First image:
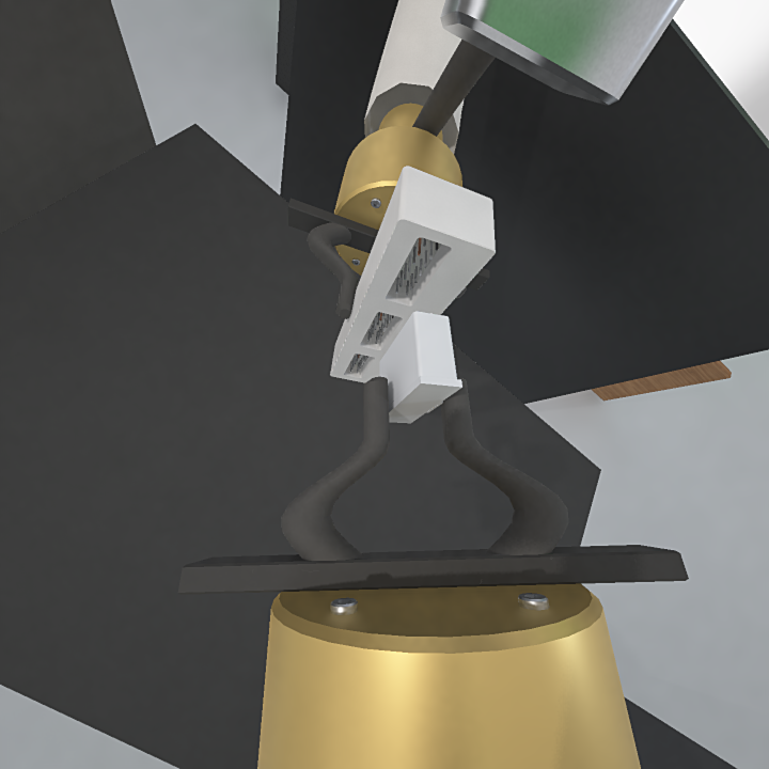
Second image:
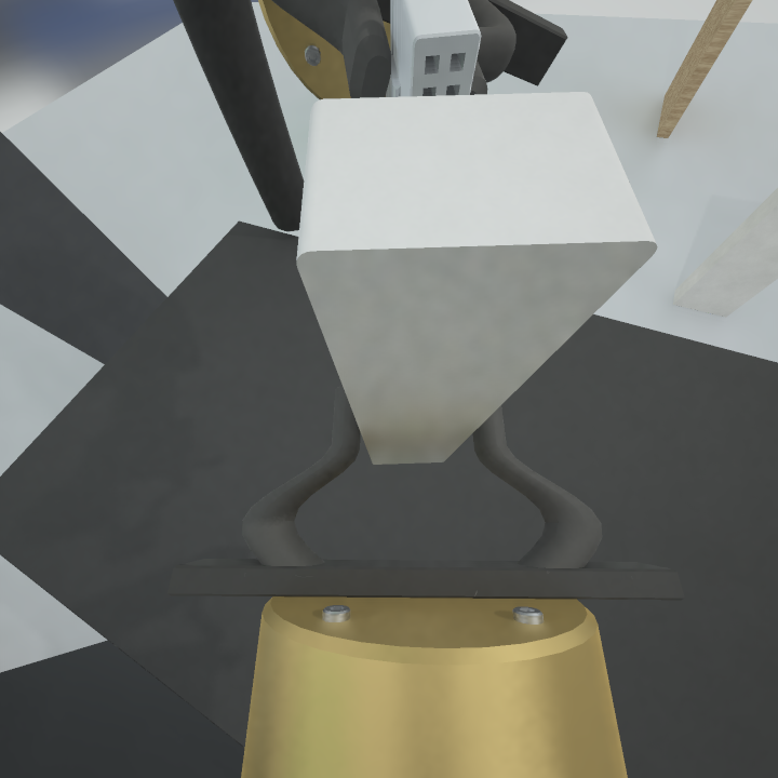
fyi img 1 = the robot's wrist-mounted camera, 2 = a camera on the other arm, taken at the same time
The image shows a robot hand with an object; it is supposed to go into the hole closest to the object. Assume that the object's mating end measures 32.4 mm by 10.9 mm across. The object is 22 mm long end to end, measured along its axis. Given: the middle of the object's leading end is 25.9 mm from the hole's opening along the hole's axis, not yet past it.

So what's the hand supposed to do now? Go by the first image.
Tilt the object's tail end 7° left, pivoting on its leading end. Then push it straight in.
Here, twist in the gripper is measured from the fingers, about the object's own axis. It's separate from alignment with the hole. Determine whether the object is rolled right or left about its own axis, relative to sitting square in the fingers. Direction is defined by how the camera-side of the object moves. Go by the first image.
right
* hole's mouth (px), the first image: [414, 276]
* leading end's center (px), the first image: [409, 342]
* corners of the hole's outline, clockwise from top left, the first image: [418, 236], [453, 247], [411, 306], [384, 299]
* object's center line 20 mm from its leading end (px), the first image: [414, 401]
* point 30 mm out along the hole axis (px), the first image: [409, 353]
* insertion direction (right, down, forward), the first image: [0.09, -0.93, 0.37]
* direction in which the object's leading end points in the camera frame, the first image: [-0.04, -0.92, 0.38]
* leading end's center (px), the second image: [434, 144]
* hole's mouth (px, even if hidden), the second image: [447, 241]
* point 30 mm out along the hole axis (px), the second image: [432, 129]
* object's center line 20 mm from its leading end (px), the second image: [417, 80]
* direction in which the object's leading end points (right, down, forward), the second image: [0.15, 0.94, -0.31]
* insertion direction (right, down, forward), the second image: [0.03, 0.93, -0.36]
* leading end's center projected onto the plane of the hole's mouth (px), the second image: [447, 242]
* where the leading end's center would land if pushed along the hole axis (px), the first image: [414, 277]
